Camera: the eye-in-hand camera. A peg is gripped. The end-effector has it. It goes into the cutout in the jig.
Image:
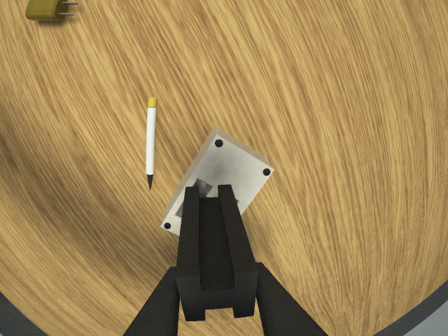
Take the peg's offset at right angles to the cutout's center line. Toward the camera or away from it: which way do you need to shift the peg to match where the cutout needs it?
Away
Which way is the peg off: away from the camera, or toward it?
toward
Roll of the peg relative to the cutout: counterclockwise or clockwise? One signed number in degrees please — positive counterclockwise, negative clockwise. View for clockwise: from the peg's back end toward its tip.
+34
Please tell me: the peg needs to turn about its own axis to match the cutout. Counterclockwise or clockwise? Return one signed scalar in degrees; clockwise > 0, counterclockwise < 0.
+34
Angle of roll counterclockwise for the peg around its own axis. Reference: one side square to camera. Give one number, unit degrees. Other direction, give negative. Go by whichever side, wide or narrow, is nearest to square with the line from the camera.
-2
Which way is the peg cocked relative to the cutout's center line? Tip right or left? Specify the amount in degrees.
left, 1 degree
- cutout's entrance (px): (206, 208)
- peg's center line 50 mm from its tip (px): (212, 237)
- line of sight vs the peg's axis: 29 degrees
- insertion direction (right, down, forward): [-0.08, -0.34, 0.94]
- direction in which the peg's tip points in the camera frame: [-0.10, -0.33, 0.94]
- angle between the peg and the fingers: 2 degrees
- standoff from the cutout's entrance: 2.3 mm
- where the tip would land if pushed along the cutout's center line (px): (209, 204)
